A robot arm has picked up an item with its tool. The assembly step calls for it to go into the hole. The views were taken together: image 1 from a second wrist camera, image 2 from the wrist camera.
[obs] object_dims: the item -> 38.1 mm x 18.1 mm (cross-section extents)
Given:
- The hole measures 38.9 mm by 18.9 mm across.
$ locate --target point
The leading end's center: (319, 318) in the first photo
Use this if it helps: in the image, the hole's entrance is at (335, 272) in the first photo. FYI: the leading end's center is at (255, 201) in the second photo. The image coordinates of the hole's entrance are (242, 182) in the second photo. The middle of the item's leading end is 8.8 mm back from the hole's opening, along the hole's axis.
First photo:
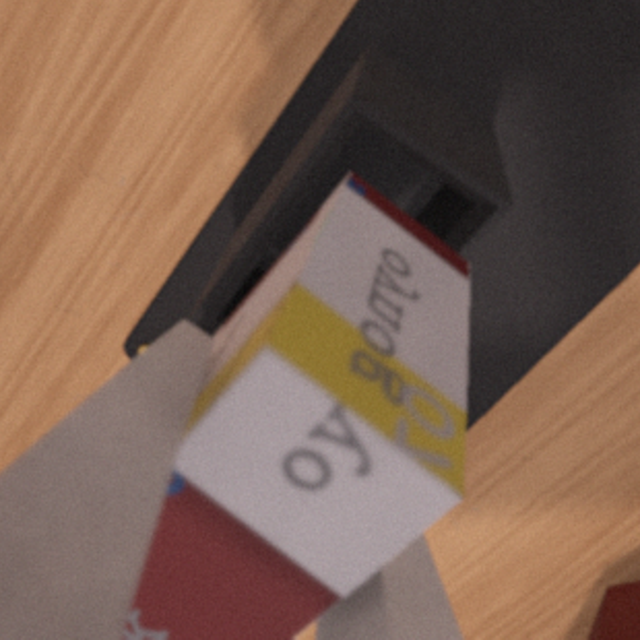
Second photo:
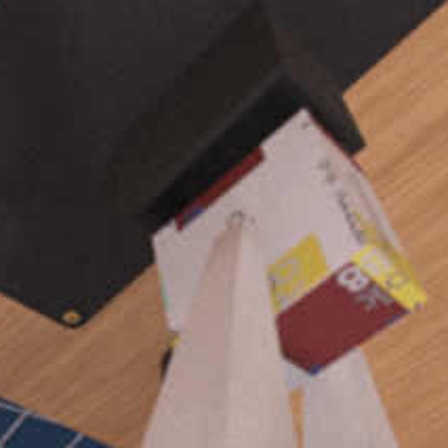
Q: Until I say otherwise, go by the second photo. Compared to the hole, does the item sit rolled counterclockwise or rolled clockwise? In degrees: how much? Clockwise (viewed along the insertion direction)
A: Clockwise, 2°
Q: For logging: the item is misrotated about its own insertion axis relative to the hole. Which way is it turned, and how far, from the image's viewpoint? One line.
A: clockwise 2 degrees
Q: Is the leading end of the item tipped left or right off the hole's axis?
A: Left
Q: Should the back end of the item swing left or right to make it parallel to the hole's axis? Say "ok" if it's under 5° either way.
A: ok
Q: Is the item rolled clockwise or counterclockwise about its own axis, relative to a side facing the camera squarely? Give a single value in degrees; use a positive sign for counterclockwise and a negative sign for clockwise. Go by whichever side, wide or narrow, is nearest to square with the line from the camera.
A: 26
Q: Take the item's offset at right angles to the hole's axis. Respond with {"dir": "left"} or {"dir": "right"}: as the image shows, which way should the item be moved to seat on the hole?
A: {"dir": "left"}
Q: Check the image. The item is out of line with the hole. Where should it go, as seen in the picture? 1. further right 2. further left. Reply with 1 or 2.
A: 2
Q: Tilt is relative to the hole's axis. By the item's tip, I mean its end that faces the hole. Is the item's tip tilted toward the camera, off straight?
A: Yes.
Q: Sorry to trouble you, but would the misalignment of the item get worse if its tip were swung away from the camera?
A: No
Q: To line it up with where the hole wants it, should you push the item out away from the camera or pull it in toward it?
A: Push out
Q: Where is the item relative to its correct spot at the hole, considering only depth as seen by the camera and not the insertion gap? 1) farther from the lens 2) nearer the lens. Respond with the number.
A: 2
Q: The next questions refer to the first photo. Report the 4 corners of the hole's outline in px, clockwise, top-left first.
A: (358, 129), (476, 209), (315, 394), (211, 327)
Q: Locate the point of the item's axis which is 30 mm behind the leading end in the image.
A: (248, 496)
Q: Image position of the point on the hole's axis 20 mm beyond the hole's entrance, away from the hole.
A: (314, 363)
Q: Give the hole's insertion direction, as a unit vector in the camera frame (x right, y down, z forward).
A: [0.14, -0.34, 0.93]
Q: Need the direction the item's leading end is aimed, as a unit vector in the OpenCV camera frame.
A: [0.21, -0.30, 0.93]
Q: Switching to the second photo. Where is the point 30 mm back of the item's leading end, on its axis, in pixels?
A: (293, 312)
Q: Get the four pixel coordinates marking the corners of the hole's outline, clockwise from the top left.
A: (142, 217), (282, 85), (344, 146), (209, 262)
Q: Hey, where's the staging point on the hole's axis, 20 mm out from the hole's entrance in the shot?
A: (257, 243)
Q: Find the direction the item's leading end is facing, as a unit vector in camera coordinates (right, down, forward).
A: [-0.23, -0.73, 0.64]
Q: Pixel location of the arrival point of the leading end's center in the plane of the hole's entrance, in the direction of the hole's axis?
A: (249, 176)
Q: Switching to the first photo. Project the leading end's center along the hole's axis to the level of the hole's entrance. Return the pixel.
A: (328, 282)
